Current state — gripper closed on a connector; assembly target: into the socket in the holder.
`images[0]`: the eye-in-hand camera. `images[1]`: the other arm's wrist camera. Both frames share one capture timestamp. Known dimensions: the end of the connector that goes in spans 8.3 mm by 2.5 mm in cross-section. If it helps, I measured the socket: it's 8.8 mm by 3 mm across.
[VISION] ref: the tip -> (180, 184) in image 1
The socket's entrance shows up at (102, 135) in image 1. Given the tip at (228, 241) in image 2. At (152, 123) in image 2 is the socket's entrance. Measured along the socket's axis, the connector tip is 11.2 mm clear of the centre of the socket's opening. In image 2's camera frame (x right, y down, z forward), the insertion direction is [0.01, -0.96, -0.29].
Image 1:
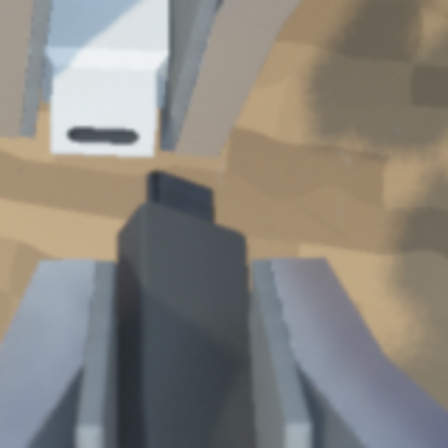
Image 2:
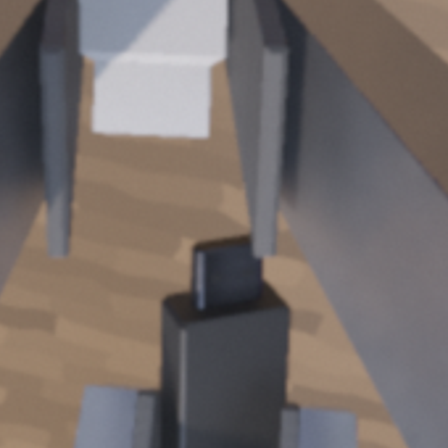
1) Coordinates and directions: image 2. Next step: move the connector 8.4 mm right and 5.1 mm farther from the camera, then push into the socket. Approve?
Not yet. That move goes the wrong way. Twist the connector 24 degrees counterclockwise, as seen from its tail end. Move the connector 8.4 mm left and 5.1 mm farther from the camera. Then push it straight in.

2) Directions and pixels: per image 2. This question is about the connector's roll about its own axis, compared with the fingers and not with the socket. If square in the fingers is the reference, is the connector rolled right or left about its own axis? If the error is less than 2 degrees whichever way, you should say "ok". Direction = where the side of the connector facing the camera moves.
right
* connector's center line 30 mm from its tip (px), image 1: (185, 416)
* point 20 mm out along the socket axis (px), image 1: (99, 271)
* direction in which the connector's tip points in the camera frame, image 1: [-0.01, -0.83, 0.55]
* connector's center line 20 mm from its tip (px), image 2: (222, 404)
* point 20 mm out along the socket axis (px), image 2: (150, 287)
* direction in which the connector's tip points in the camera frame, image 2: [0.01, -0.96, -0.28]
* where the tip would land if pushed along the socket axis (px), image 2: (232, 144)
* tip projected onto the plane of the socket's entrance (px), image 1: (178, 110)
